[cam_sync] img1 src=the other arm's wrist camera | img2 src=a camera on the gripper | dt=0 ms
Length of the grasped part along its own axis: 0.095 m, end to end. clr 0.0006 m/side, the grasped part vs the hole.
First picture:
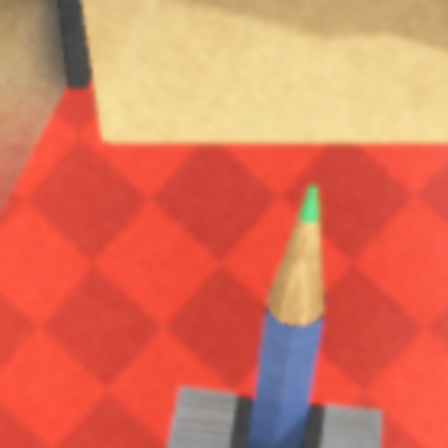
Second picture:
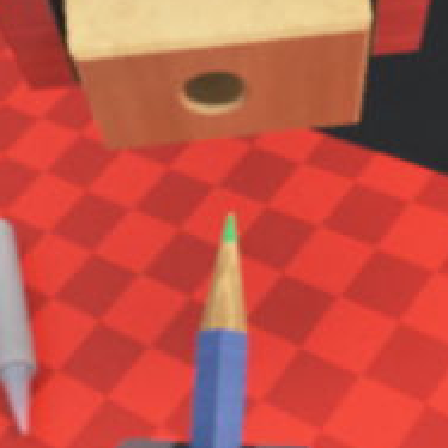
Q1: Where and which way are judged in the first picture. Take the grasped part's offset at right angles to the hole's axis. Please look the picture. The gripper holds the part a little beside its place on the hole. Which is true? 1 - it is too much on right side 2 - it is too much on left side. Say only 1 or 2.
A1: 1

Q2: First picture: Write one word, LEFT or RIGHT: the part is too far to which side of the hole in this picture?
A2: RIGHT

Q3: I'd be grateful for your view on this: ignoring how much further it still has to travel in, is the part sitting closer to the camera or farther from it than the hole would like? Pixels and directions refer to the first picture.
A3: farther

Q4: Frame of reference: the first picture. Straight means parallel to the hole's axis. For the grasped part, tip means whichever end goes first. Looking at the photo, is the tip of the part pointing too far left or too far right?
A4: It's pointing too far right.

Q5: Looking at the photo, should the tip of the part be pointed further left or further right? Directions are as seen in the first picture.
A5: It should be pointed further left.
